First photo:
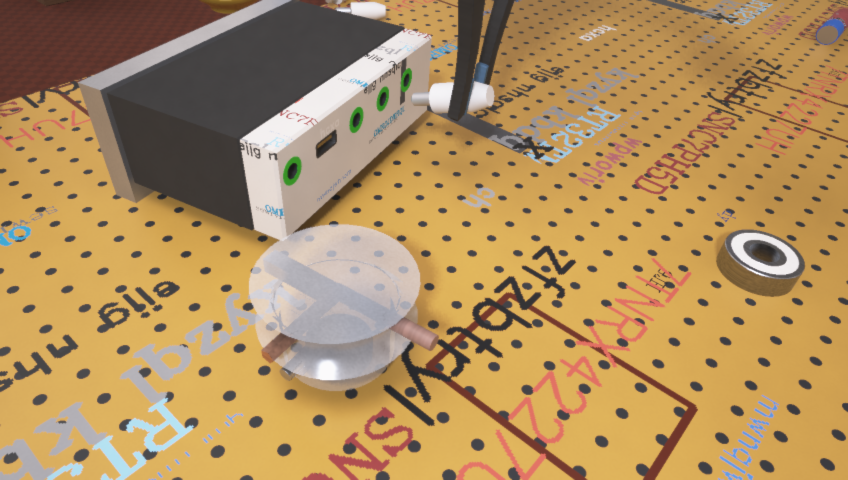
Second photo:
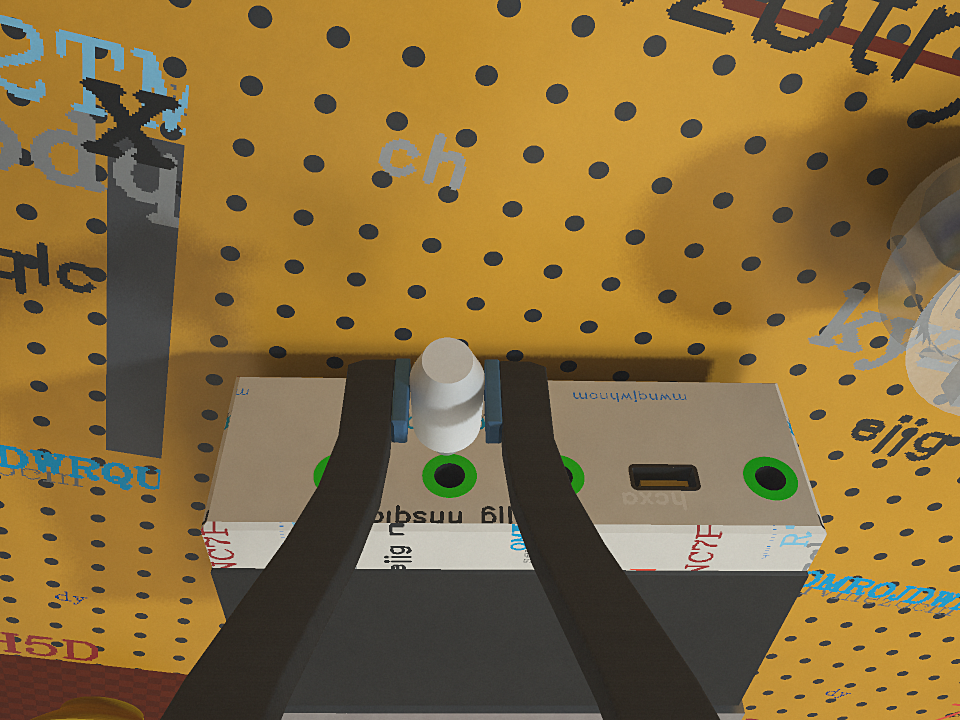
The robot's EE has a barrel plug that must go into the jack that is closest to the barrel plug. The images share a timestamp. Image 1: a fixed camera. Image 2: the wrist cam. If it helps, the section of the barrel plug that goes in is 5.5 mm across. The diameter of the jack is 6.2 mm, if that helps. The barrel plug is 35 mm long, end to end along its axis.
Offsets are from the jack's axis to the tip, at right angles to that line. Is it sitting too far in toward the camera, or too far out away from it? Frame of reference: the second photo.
Too far in toward the camera

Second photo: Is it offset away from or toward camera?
Toward

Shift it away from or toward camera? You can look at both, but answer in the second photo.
Away

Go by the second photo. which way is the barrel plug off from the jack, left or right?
left

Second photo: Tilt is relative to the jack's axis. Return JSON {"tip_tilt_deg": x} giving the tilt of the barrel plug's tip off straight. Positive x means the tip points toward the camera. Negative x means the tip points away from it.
{"tip_tilt_deg": -18}

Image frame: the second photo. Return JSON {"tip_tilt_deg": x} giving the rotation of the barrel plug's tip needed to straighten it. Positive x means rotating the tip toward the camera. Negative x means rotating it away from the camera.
{"tip_tilt_deg": 18}
